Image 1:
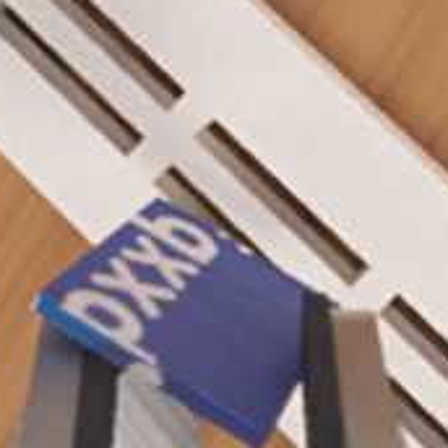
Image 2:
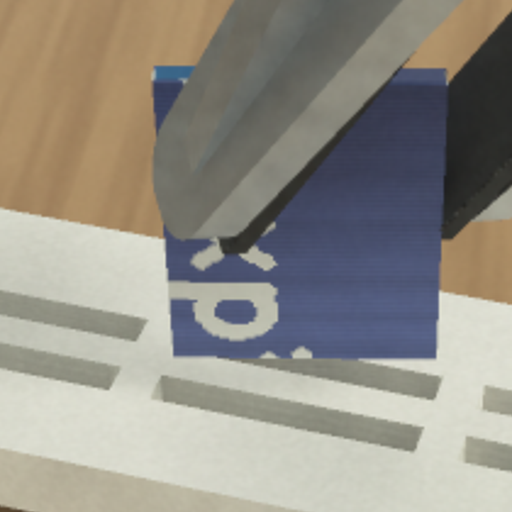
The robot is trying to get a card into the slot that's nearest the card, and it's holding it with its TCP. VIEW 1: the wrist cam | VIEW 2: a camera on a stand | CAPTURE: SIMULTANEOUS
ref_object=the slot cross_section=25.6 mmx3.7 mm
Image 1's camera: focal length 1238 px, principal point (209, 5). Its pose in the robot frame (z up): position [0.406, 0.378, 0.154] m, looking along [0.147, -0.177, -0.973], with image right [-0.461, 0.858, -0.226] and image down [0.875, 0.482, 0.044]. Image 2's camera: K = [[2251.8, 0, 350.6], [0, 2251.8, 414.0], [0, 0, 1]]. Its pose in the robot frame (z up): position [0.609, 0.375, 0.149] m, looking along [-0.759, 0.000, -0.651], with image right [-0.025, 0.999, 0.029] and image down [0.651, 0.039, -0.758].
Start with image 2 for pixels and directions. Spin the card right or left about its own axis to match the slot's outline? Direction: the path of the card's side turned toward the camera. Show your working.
Across its leading end, its midline runs from (174, 350) to (436, 353)
Matched to the slot, that would run from (180, 327) to (432, 377)
So it's rolled about 15° right
Answer: left
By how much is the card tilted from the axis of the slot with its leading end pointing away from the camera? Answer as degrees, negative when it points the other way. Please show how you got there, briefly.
If it were straight, the card would be seen about 51° from end-on
It's seen about 45° from end-on
Its rear end leans 51 - 45 = 6° closer to the camera, so its leading end points farther from the camera
Answer: 6
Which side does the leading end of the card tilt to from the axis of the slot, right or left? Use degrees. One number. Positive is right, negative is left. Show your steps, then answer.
Leading end at (305, 351)
10 mm back along its center line: (303, 272)
If it were straight, that would be at (307, 264)
The difference has a component of 3.2 px left
At about 11.3 px/mm, that's 3.2 / 11.3 = 0.3 mm
Its rear end leans asin(0.3 / 10) = 2° that way, so its leading end points right
Answer: 2
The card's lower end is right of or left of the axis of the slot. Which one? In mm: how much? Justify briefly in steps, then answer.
Leading end at (305, 351), slot at (286, 413)
Gap along the axis ≈ 6.2 mm
Pushed straight in, it lands at (304, 403)
Its miss has a component of 18.1 px right
Scale that way ≈ 10.74 px/mm
Offset = 18.1 / 10.74 = 1.7 mm
Answer: right, 1.7 mm
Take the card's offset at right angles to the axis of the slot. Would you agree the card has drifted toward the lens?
No
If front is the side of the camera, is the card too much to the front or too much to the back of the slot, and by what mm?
Too much to the back, 1.4 mm.
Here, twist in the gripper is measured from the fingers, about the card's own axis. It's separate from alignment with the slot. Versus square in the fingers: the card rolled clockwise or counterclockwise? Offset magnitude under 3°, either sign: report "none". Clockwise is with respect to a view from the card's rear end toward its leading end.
clockwise
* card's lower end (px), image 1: (244, 256)
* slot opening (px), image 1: (237, 246)
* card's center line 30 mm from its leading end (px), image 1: (155, 362)
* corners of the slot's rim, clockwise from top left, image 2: (161, 374), (424, 427), (414, 452), (149, 398)
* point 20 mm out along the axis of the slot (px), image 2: (288, 238)
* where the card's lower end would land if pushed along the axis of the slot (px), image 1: (255, 243)
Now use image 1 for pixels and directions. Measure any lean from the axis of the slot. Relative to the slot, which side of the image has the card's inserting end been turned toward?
Right
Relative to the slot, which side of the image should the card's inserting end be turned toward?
Left
